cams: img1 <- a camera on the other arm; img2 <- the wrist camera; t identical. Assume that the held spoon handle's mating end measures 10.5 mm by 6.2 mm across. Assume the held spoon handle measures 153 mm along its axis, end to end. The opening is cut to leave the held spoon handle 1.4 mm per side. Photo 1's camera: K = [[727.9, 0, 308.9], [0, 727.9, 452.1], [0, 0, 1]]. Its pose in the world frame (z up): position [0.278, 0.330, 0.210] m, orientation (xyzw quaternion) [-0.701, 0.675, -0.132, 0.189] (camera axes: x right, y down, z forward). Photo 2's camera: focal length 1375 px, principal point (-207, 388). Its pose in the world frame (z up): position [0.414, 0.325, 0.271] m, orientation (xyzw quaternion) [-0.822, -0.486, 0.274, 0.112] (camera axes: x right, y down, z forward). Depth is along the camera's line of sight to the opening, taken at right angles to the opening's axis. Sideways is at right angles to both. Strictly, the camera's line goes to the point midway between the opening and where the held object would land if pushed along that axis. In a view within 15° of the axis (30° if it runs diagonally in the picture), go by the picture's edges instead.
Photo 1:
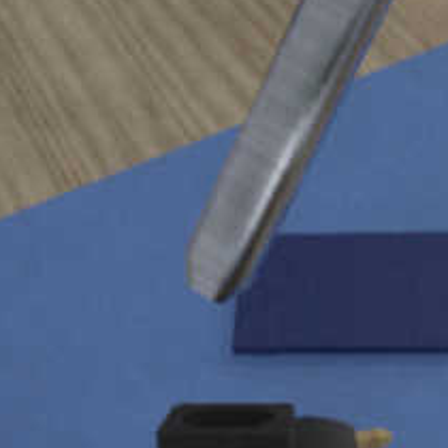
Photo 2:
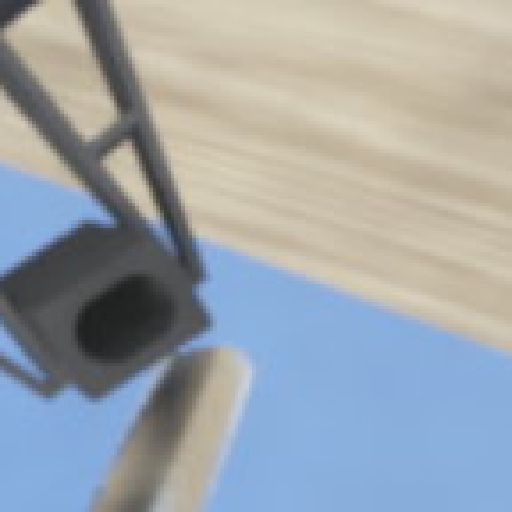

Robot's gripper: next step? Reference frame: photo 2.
Swing the held spoon handle's back end 24° toward the top of the picture and 17° further from the camera, pivoting on its leading end. Turn it 17° anticlockwise, as seen from its back end. Shift the held spoon handle 6 mm nearer to the camera. Then guide it straight in.
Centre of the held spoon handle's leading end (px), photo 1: (206, 293)
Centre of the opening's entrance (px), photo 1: (228, 417)
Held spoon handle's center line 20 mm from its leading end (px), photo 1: (269, 160)
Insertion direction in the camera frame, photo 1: [0.01, 0.93, 0.36]
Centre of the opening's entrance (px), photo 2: (125, 319)
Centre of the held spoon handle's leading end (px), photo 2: (209, 362)
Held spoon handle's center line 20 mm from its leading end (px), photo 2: (177, 437)
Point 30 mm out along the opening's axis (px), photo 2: (196, 354)
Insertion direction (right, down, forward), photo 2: [-0.01, -0.17, 0.99]
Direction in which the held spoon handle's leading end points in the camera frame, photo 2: [0.41, -0.40, 0.82]
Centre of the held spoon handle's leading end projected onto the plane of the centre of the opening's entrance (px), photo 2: (168, 341)
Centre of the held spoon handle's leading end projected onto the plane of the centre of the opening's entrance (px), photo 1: (213, 406)
